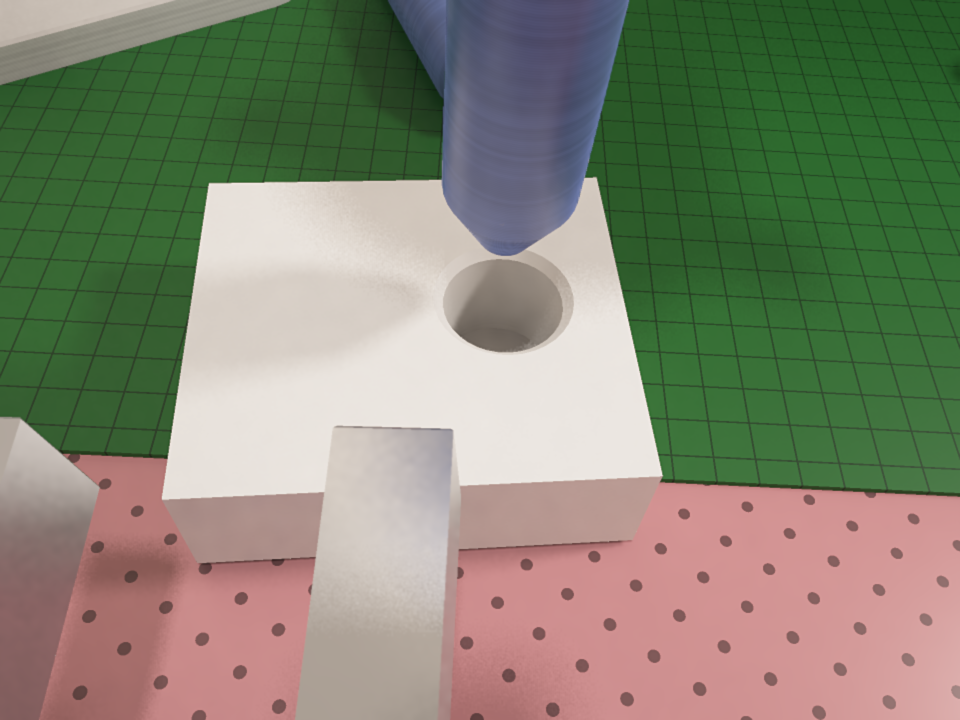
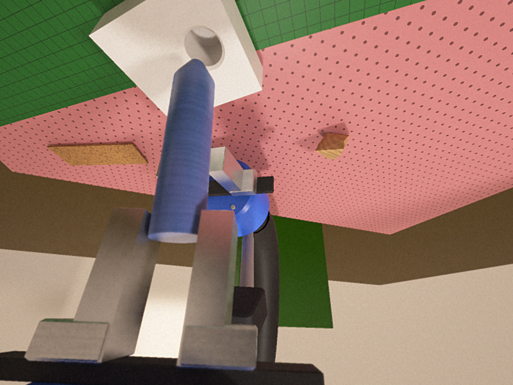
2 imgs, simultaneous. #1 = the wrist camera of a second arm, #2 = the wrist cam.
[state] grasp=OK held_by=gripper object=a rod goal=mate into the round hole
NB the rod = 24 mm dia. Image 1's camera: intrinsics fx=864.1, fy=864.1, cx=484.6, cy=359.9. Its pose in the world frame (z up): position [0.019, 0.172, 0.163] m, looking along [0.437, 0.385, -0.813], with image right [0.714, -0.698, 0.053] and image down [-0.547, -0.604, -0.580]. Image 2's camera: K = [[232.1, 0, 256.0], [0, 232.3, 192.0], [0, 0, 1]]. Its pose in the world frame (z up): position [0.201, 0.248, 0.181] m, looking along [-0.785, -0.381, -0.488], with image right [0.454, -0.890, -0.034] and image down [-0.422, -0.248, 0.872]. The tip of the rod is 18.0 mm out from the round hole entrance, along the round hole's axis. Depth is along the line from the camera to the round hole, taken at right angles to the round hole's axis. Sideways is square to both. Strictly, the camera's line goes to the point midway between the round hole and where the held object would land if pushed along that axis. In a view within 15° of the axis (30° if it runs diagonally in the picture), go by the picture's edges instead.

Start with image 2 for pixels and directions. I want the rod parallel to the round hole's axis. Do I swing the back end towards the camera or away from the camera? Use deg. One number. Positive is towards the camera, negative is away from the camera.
5
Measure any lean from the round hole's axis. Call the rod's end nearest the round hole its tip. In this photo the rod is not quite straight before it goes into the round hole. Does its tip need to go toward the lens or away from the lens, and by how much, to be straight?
Away from the lens, 5°
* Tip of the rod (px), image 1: (504, 233)
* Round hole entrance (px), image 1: (503, 297)
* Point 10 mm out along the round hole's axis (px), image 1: (507, 264)
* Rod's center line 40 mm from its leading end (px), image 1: (526, 70)
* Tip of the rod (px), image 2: (196, 66)
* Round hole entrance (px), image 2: (203, 50)
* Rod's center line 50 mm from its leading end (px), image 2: (189, 134)
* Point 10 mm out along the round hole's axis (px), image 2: (200, 59)
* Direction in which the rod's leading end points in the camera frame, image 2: [-0.02, -0.93, 0.38]
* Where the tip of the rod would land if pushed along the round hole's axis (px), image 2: (200, 49)
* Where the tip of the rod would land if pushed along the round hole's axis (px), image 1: (498, 295)
